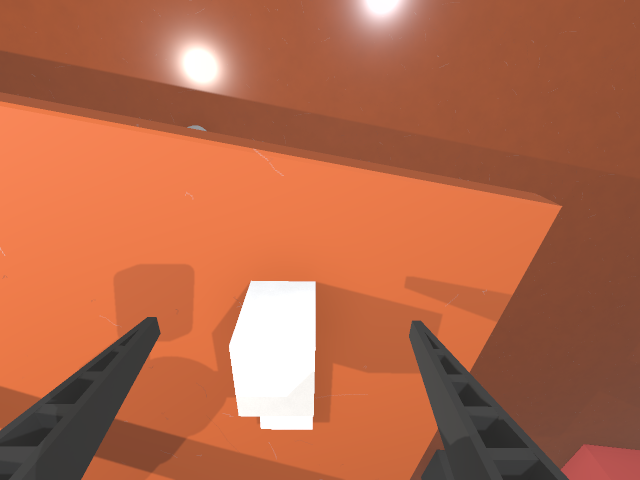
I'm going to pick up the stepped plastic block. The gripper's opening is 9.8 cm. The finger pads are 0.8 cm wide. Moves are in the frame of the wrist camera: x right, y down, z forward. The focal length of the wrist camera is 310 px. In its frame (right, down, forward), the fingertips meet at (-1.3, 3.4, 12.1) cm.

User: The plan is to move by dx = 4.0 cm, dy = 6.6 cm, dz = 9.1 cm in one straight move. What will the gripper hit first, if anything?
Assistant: The stepped plastic block

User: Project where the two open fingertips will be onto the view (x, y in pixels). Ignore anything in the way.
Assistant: (287, 386) and (430, 387)

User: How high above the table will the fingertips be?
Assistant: 3.1 cm

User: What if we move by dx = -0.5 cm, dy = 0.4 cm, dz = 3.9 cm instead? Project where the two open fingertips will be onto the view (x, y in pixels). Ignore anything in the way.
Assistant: (188, 311) and (378, 314)
